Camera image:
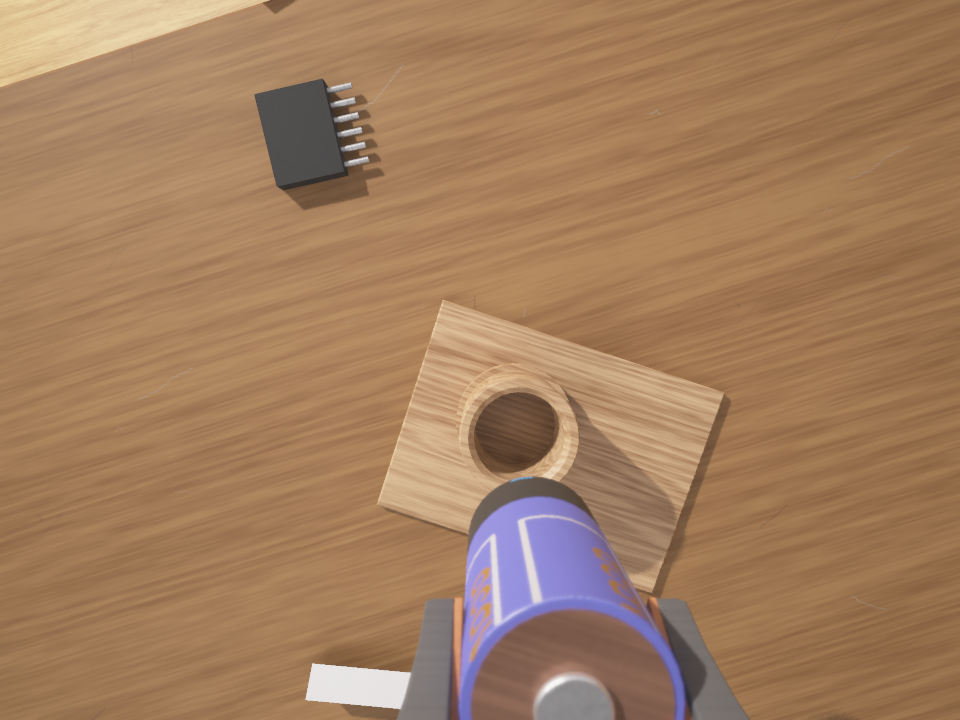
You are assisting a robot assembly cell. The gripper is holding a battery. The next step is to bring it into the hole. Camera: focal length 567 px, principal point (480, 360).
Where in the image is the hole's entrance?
(519, 438)
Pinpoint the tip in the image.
(532, 539)
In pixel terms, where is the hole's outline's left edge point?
(473, 438)
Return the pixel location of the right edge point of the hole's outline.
(565, 438)
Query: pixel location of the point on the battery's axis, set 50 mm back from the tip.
(572, 708)
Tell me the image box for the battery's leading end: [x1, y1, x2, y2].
[468, 476, 596, 600]
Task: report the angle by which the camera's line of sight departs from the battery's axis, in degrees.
22°
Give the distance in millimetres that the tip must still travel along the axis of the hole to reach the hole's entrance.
Can't tell exactly when looking along the axis: probably 42 to 60 mm. A side view would help.
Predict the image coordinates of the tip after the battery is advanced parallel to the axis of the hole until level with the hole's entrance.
(515, 466)
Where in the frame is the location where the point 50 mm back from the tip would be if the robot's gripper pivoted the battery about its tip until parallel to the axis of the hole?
(572, 708)
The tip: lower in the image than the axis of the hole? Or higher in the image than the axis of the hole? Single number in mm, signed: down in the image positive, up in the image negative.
8.6
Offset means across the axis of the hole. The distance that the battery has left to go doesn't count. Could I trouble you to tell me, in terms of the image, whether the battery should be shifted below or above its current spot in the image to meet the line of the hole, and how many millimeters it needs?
Above, 8.6 mm
